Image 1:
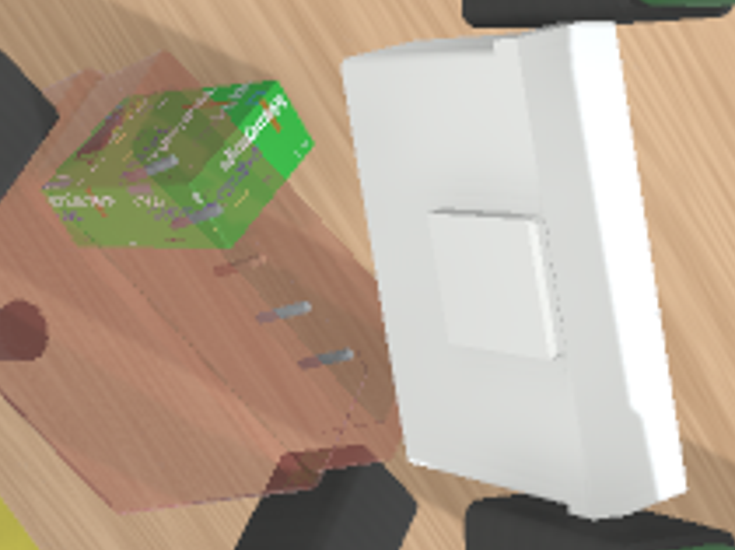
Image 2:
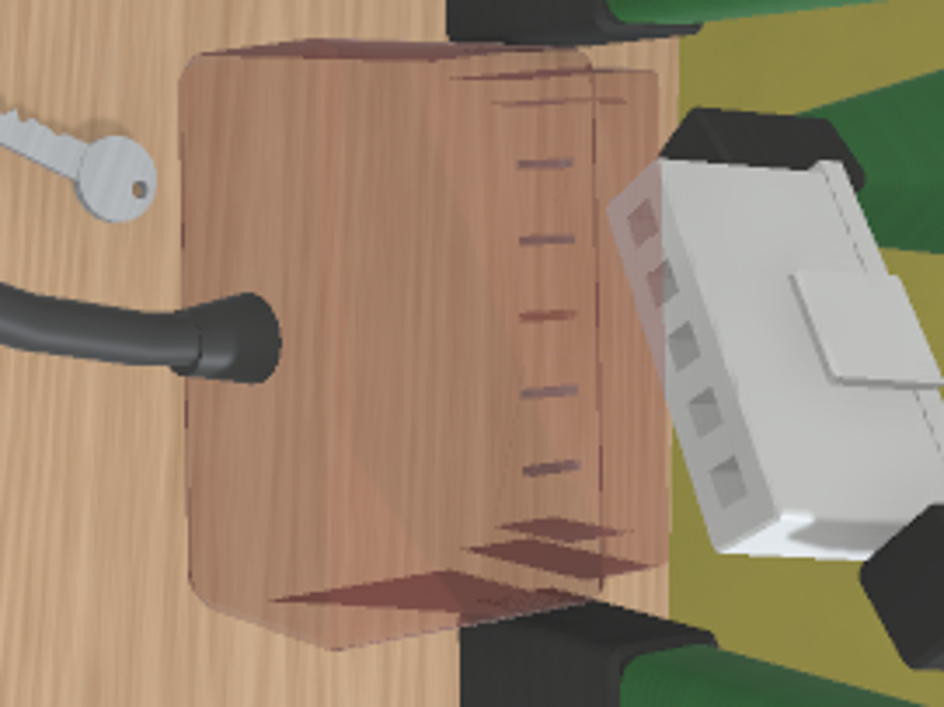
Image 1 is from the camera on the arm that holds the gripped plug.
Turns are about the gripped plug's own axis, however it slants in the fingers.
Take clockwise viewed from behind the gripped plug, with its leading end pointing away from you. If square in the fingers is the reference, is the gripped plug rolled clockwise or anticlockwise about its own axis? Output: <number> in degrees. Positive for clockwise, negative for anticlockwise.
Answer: -11
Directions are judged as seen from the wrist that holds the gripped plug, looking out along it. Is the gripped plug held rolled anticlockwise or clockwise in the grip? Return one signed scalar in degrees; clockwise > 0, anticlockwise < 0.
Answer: -11
